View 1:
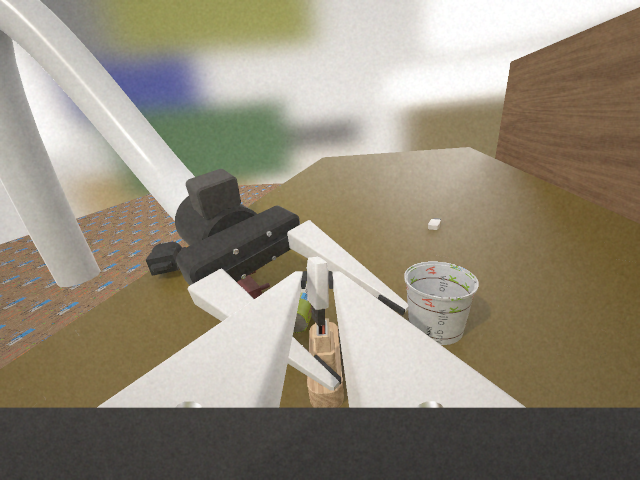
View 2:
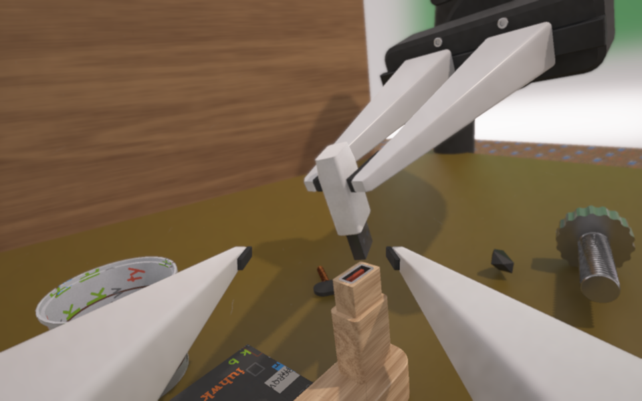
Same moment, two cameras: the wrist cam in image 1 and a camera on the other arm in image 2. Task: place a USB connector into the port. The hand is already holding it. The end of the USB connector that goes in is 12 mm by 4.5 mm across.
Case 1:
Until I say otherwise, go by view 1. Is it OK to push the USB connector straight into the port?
No. Tilt the USB connector's top 6° left and 11° toward the camera, pivoting on its tip. Twist it 22° clockwise, as seen from its top. Move the USB connector 2.0 mm right and 3.3 mm away from the camera. Then slide it straight in.

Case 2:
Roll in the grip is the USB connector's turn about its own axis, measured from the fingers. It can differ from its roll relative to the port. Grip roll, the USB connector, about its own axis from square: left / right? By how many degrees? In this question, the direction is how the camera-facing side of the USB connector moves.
21° right
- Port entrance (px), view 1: [321, 327]
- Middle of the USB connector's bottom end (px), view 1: [318, 321]
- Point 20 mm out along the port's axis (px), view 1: [318, 302]
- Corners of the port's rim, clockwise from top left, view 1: [318, 321], [325, 320], [325, 334], [318, 334]
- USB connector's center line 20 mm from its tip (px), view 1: [317, 291]
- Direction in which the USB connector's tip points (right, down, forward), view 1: [0.01, 0.98, 0.21]
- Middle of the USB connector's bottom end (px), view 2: [363, 250]
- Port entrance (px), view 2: [356, 273]
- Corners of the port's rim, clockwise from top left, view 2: [341, 278], [361, 265], [371, 268], [351, 282]
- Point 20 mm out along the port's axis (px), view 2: [351, 223]
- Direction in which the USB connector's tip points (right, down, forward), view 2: [0.31, 0.87, 0.37]
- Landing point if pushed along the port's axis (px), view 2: [365, 270]
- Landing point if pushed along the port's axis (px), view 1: [319, 331]
